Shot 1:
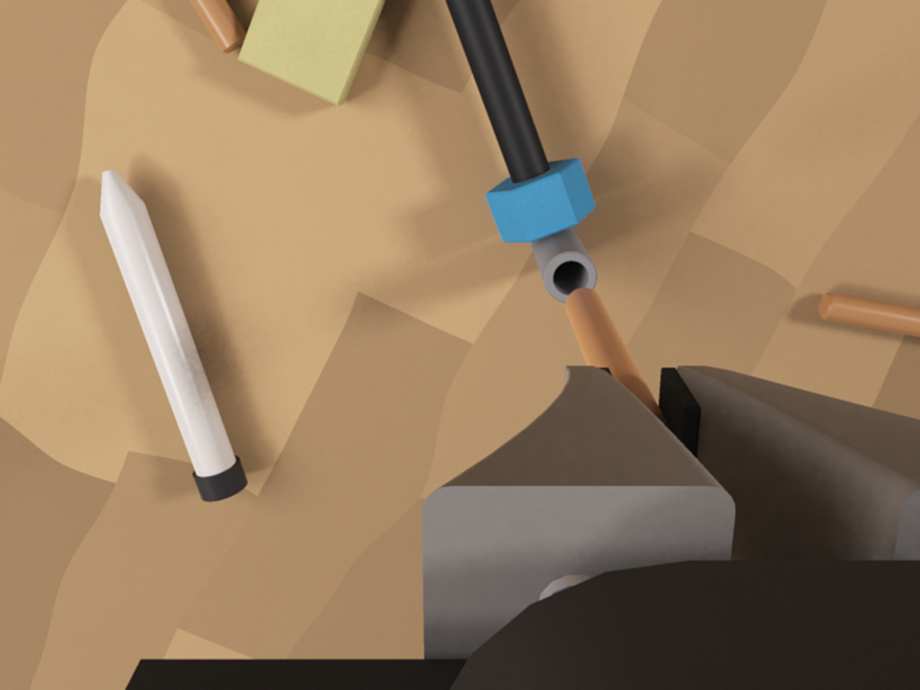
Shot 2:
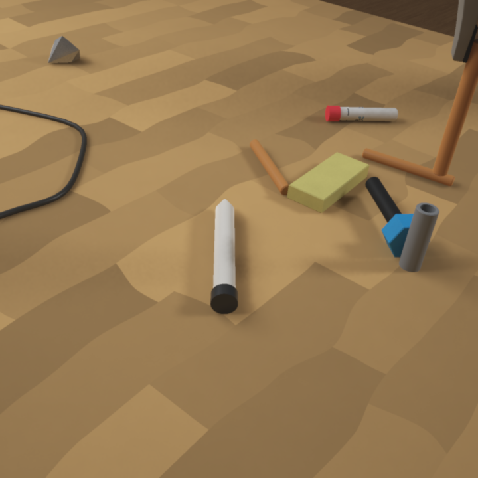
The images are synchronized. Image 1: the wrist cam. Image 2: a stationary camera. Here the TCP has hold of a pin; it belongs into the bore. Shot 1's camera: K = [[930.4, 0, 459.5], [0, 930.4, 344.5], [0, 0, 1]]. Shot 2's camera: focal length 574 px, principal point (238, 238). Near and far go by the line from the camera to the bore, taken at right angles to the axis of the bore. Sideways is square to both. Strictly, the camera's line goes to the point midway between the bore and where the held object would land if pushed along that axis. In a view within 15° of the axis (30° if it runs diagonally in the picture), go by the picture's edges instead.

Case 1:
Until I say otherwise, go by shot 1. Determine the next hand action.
It's lined up and straight, so guide it straight in.
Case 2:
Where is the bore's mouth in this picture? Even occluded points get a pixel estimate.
(570, 278)
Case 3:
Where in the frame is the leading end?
(583, 304)
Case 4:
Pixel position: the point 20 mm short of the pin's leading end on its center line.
(597, 335)
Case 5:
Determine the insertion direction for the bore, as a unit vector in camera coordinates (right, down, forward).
[0.00, -0.32, 0.95]
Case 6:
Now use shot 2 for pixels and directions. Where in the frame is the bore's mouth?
(427, 208)
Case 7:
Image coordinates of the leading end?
(439, 173)
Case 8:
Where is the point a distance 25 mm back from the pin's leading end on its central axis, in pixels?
(454, 126)
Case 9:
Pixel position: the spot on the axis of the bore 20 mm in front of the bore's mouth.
(438, 174)
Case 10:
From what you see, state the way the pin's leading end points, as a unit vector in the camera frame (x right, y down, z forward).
[-0.07, 0.80, 0.60]
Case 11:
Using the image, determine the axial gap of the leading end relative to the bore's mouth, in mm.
21
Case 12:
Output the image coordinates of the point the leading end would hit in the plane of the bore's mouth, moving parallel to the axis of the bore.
(428, 208)
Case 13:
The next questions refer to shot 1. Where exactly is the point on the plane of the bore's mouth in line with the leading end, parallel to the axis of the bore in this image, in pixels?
(571, 278)
